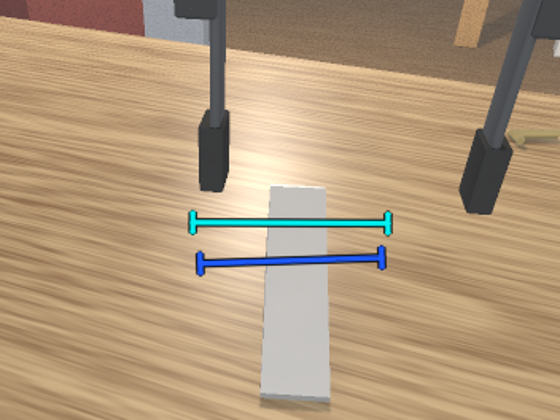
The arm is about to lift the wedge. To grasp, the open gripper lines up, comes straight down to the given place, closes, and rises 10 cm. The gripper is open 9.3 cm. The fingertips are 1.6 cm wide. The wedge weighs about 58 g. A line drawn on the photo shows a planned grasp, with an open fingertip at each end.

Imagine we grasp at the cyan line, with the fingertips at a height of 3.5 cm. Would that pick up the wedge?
No
